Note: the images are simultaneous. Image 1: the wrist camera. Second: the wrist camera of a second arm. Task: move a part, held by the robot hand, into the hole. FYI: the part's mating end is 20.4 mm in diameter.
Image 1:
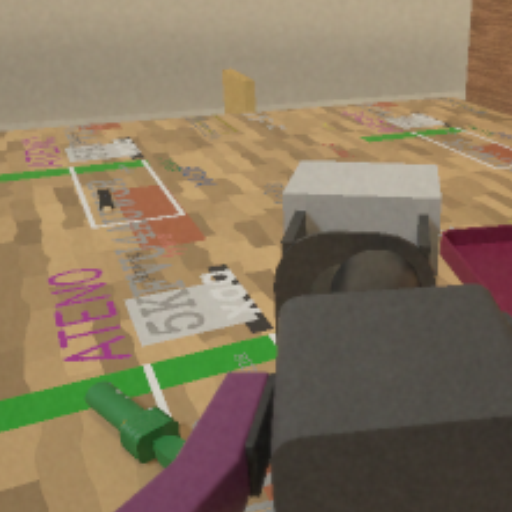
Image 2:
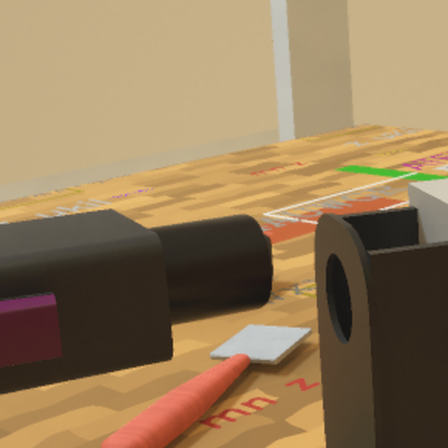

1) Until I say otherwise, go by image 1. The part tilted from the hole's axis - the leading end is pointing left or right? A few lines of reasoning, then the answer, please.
Leading end at (374, 288)
50 mm back along its center line: (408, 432)
If it were straight, that would be at (359, 433)
The difference has a component of 48.5 px right
At about 6.34 px/mm, that's 48.5 / 6.34 = 7.6 mm
Its back end leans asin(7.6 / 50) = 9° that way, so its leading end points left
=> Left
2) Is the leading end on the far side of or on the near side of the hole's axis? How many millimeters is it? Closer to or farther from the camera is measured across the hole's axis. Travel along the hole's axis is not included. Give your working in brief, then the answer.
Image 1: leading end at (374, 288), hole at (349, 298)
Image 2: leading end at (254, 260), hole at (338, 298)
Let g be the gap along the axis, d the offset away from image 1's camera, and s the offset to the right in image 1
s ≈ 5.9 mm
In image 1 it looks -3.2 mm out along the axis: 0.47 g + 0.88 d - 0.03 s = -3.2
In image 2 it looks 16.4 mm out along the axis: 0.97 g + 0.11 d - 0.23 s = 16.4
Solving: g = 19.9 mm, d = -14.1 mm
=> Near side, 14.1 mm
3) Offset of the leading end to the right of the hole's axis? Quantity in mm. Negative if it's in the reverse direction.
5.9
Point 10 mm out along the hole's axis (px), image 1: (345, 317)
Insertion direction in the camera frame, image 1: [0.00, -0.36, 0.93]
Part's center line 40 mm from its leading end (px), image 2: (63, 293)
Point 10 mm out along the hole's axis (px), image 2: (295, 305)
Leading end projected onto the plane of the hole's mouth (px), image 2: (345, 249)
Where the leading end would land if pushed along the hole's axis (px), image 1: (378, 253)
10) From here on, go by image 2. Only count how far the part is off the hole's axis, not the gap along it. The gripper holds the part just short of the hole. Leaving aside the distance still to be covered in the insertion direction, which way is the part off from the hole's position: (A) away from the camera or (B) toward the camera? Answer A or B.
B
